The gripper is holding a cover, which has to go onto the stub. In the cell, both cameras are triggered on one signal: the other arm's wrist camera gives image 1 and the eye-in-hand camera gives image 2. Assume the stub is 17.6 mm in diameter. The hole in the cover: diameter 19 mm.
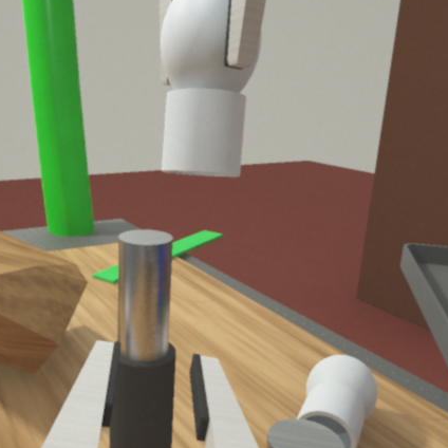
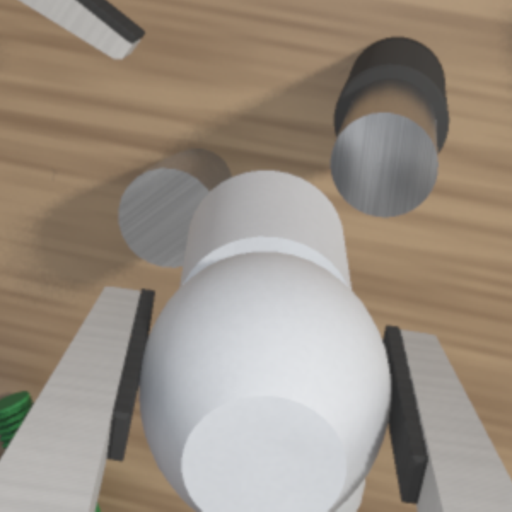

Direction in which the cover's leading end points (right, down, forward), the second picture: [0.03, -0.31, 0.95]
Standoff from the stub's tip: 22 mm
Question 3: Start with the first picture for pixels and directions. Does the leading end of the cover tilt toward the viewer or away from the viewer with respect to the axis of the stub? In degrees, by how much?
Toward, 12 deg
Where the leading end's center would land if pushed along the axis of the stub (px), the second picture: (284, 204)
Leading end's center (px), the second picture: (265, 242)
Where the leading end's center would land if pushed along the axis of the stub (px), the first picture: (196, 246)
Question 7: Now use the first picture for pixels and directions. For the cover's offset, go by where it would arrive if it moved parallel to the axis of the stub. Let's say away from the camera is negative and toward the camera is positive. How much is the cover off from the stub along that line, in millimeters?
+8 mm
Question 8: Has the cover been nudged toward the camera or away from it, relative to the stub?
Toward it
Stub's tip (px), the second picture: (383, 165)
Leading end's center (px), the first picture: (200, 174)
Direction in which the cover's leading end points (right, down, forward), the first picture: [-0.07, 0.99, 0.10]
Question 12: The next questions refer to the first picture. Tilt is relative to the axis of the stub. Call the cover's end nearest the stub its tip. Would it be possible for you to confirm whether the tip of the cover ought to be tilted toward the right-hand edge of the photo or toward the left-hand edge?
It ought to be tilted toward the right-hand edge.
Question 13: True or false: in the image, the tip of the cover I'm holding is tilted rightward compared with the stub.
False
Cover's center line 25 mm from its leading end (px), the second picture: (265, 327)
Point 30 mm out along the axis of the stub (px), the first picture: (148, 143)
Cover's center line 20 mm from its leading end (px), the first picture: (205, 105)
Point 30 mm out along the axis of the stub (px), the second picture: (376, 212)
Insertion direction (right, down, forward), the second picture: [0.16, -0.16, 0.97]
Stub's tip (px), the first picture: (145, 236)
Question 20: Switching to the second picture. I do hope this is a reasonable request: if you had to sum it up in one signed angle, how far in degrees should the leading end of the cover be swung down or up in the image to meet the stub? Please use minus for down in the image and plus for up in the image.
-9°
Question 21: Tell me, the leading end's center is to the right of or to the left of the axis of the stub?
Left
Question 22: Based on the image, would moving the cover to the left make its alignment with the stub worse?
Yes
